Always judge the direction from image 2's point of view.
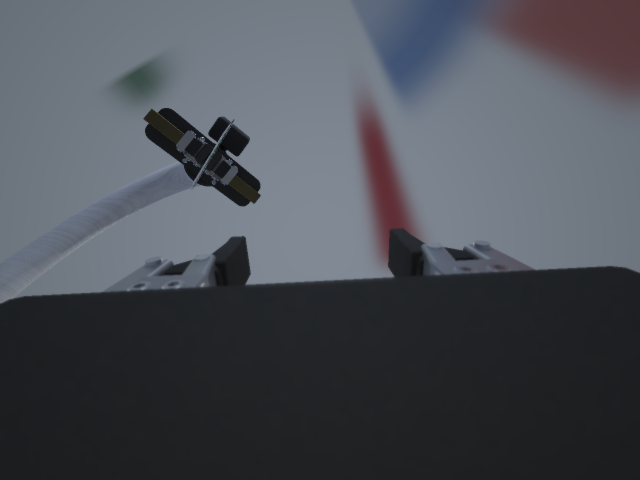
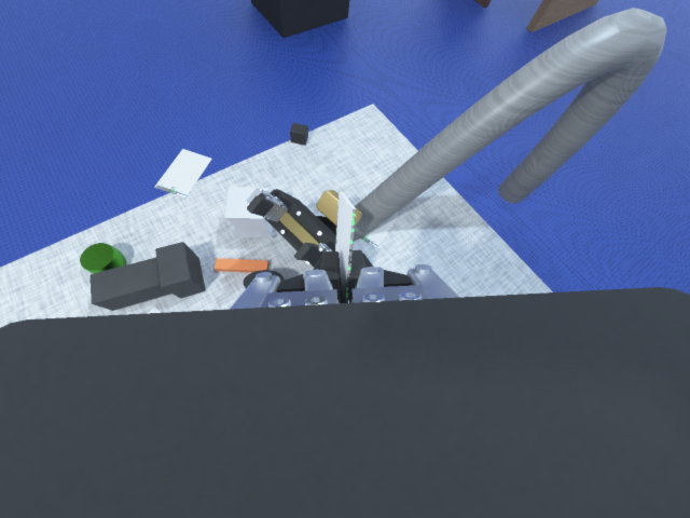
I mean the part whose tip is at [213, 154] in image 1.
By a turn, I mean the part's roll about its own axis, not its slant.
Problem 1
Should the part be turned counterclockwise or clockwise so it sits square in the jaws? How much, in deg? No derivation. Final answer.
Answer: counterclockwise, 6.7°
